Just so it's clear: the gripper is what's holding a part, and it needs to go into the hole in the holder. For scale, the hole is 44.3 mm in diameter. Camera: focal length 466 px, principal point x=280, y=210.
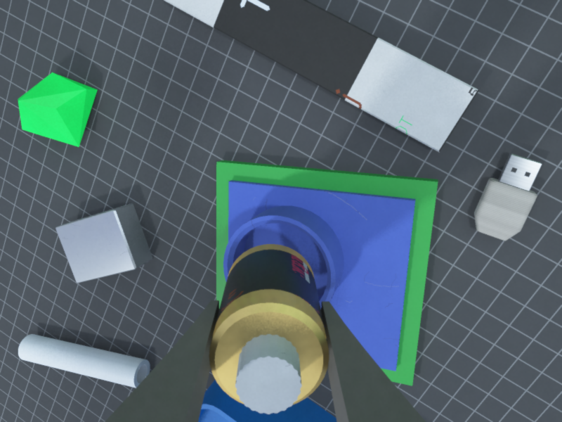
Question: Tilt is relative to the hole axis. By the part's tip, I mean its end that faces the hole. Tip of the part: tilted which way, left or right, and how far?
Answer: 19° to the left
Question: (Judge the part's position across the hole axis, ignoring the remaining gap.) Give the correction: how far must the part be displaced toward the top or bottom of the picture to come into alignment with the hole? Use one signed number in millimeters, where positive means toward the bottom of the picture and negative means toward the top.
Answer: -2 mm
